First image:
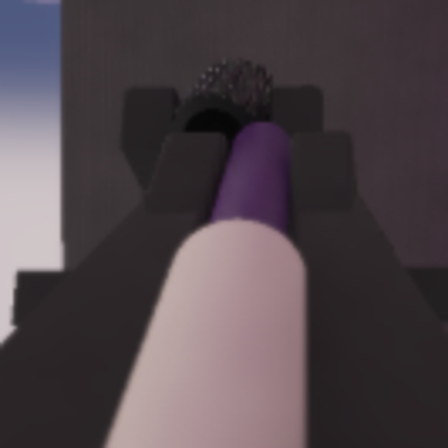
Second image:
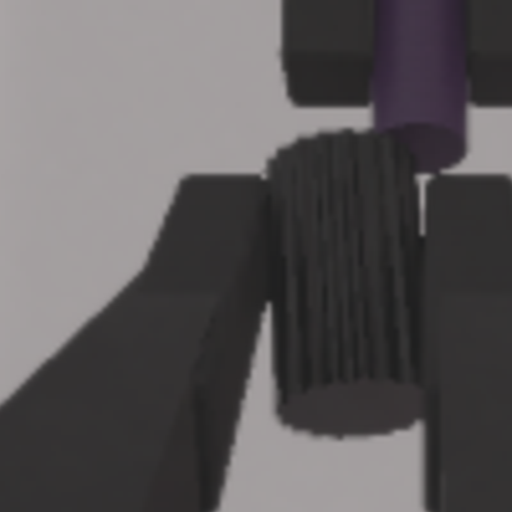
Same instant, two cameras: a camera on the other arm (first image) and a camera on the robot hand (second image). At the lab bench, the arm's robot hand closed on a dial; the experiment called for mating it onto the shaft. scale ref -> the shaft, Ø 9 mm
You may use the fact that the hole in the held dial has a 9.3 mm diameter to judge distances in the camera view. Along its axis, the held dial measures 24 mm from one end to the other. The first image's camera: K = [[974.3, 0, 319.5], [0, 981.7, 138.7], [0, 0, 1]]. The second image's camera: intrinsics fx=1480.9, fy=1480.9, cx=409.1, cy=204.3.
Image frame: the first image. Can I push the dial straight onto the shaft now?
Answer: No. Swing the dial's tail end 4 degrees left and 3 degrees to the far side, pivoting on its leading end. Shift the dial 7.4 mm right. Then guide it straight on.
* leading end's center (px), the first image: [213, 139]
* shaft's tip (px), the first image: [263, 151]
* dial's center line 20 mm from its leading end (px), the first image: [236, 103]
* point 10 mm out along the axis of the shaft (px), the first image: [266, 133]
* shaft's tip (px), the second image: [419, 149]
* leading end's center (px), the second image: [341, 167]
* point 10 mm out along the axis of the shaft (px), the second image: [418, 245]
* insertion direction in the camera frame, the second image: [0.01, -0.86, 0.50]
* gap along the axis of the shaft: 0.8 mm
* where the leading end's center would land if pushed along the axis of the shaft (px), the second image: [341, 160]
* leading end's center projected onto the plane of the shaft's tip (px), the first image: [213, 140]
